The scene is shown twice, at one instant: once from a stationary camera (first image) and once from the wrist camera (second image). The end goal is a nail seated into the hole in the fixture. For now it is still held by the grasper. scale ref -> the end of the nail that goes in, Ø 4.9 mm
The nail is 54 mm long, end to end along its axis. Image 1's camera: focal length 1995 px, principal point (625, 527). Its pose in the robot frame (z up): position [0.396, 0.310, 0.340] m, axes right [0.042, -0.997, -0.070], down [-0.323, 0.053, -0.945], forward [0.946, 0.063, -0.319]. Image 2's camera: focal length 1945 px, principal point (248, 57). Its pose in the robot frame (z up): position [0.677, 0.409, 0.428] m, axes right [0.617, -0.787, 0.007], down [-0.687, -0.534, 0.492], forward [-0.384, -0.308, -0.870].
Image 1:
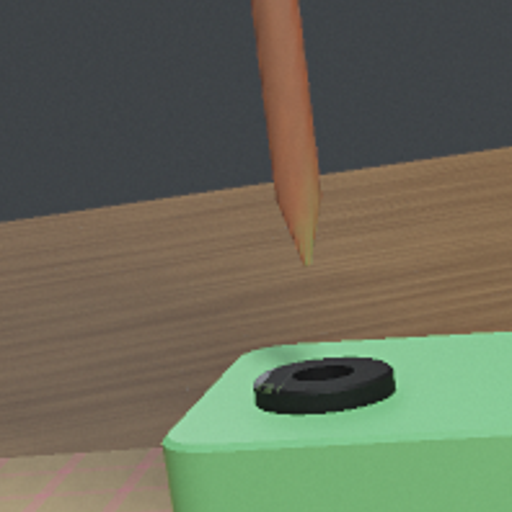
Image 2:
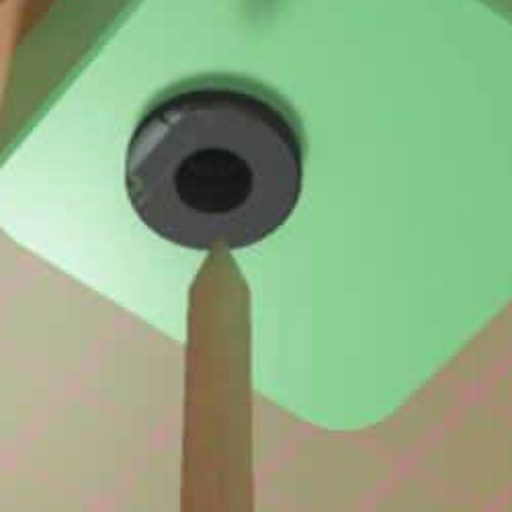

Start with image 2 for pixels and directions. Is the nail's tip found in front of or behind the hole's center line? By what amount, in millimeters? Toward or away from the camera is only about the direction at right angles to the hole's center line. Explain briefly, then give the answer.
Image 2: leading end at (219, 240), hole at (213, 181)
Image 1: leading end at (307, 265), hole at (323, 373)
Let g be the gap along the axis, d the offset away from image 2's camera, and s the offset to the right in image 2
s ≈ 0.6 mm
In image 2 it looks 4.7 mm out along the axis: 0.55 g + 0.84 d = 4.7
In image 1 it looks 11.7 mm out along the axis: 0.97 g - 0.21 d + 0.1 s = 11.7
Solving: g = 11.6 mm, d = -2.0 mm
Final answer: in front, 2.0 mm

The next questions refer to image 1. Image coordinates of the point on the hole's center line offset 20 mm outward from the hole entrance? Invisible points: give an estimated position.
(300, 189)

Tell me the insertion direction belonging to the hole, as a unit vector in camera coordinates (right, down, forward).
[0.07, 0.95, 0.32]

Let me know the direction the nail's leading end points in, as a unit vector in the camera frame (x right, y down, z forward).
[0.07, 0.95, 0.32]

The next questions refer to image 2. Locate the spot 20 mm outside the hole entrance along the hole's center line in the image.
(211, 324)

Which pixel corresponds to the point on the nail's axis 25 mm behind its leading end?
(217, 450)

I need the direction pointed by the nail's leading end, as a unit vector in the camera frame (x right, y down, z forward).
[-0.01, -0.49, 0.87]

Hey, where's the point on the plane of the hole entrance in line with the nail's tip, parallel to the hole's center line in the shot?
(220, 162)

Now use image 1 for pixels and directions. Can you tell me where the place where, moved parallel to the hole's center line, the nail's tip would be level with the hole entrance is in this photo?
(320, 369)
